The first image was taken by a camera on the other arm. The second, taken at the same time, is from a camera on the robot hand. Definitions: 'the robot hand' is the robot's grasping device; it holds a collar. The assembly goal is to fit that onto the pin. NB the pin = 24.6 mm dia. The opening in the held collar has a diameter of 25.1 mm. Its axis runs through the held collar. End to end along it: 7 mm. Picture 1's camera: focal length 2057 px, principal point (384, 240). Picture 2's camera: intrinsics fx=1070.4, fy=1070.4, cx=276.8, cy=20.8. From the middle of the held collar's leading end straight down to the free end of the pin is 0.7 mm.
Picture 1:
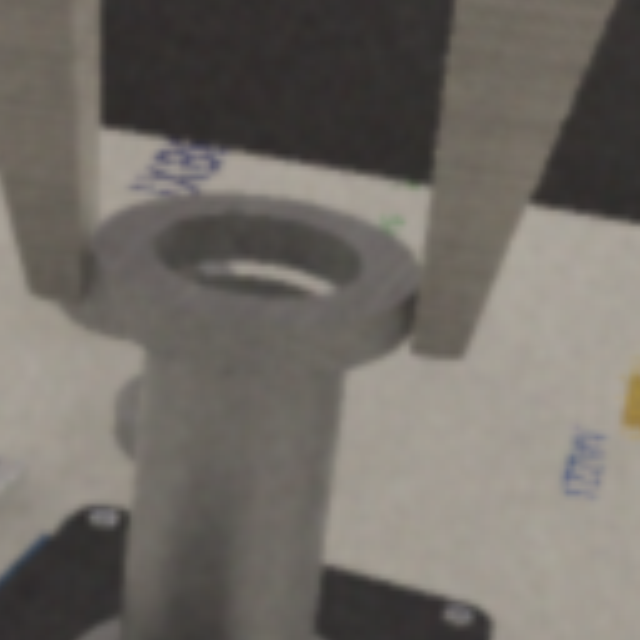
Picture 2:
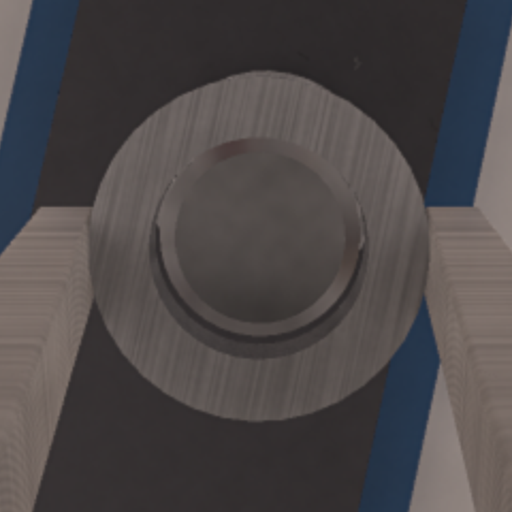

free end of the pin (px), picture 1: (252, 309)
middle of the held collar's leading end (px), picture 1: (252, 304)
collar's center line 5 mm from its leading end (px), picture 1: (256, 265)
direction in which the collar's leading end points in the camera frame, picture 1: [-0.12, 0.92, 0.37]
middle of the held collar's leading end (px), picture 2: (259, 238)
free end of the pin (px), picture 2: (260, 237)
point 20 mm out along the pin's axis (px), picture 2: (256, 269)
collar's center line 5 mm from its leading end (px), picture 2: (259, 245)
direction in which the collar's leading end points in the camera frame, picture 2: [0.00, 0.04, 1.00]
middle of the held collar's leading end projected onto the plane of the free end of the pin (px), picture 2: (260, 237)
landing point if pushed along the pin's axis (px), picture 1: (252, 309)
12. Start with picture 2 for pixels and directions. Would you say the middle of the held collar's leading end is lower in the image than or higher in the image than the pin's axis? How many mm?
0.0 mm
